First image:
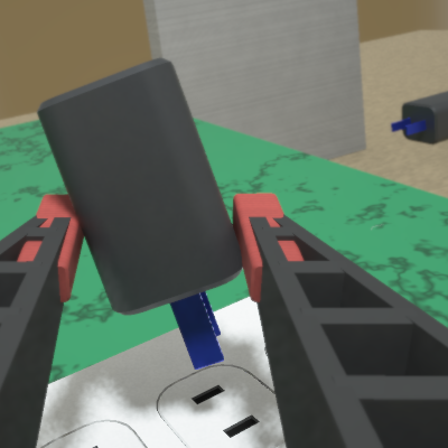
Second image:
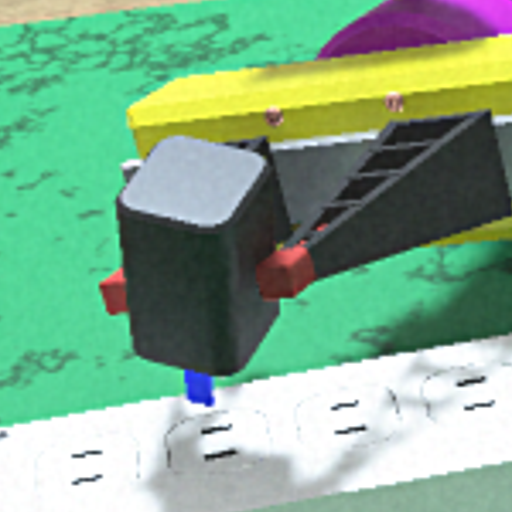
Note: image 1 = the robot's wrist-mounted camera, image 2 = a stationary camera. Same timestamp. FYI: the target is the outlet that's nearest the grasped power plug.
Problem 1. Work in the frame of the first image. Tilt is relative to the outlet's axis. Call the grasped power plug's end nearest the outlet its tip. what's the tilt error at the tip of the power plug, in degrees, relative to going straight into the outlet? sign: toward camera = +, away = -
+10°
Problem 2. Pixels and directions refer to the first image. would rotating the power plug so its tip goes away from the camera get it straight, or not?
yes
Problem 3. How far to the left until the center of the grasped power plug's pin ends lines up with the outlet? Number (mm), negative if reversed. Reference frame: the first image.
-1
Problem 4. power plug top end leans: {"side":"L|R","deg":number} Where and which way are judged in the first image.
{"side":"L","deg":12}
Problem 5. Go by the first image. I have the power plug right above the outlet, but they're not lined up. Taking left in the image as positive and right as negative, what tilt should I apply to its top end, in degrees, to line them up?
-12°
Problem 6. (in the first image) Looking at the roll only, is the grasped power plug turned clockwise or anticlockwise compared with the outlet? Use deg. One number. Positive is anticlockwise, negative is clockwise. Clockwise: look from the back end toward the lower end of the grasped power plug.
-29
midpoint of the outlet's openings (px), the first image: [223, 409]
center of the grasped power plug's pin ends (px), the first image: [208, 350]
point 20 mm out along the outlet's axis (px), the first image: [212, 328]
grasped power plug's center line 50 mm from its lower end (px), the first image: [125, 129]
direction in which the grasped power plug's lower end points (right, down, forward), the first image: [0.35, 0.94, 0.06]
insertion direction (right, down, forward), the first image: [0.15, 0.96, 0.24]
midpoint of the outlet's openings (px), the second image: [218, 442]
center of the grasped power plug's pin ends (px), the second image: [212, 386]
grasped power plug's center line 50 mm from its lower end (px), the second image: [196, 218]
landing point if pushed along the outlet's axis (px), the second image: [224, 441]
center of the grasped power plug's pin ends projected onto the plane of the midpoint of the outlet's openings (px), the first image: [217, 411]
